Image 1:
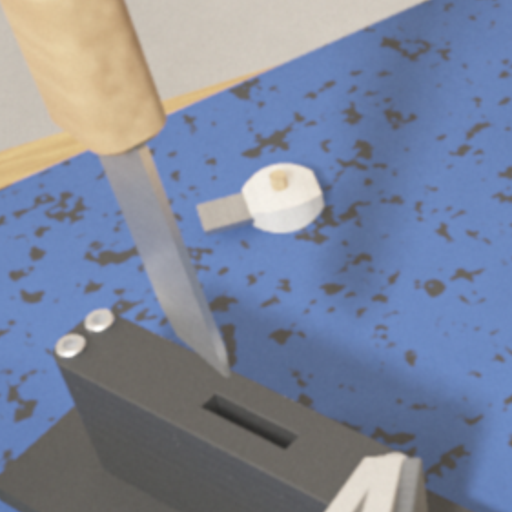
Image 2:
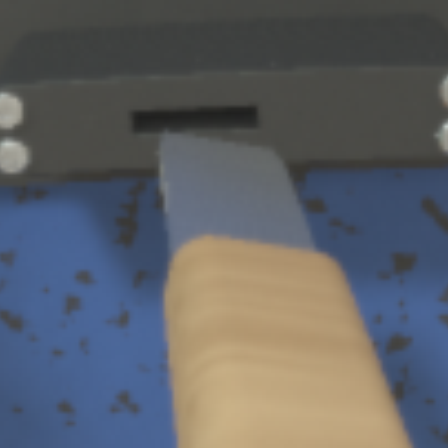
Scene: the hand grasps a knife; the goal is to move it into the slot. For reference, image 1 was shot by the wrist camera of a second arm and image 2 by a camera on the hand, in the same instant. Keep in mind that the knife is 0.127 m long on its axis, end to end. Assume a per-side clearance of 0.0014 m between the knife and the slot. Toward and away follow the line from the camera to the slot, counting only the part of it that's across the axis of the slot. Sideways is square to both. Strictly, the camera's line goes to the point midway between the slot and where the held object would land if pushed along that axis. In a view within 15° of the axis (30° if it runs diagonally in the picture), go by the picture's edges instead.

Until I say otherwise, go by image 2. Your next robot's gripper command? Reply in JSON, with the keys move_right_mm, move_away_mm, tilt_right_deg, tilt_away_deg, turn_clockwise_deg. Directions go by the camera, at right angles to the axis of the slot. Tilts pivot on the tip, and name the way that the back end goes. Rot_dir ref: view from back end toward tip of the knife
{"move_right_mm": -4.1, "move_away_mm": 3.3, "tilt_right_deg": -5, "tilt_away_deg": 0, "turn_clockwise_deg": -15}
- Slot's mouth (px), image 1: [249, 419]
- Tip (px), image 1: [203, 355]
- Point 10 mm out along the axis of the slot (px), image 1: [240, 389]
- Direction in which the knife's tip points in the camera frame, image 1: [0.13, 0.72, 0.68]
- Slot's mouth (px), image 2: [195, 120]
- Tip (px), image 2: [217, 142]
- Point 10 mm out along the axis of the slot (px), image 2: [194, 138]
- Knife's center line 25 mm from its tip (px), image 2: [231, 196]
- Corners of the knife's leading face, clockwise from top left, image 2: [163, 131], [272, 149], [270, 154], [162, 135]
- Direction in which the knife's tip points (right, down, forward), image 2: [-0.04, -0.47, 0.88]
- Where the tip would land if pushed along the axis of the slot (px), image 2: [217, 104]
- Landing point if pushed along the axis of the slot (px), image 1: [224, 421]
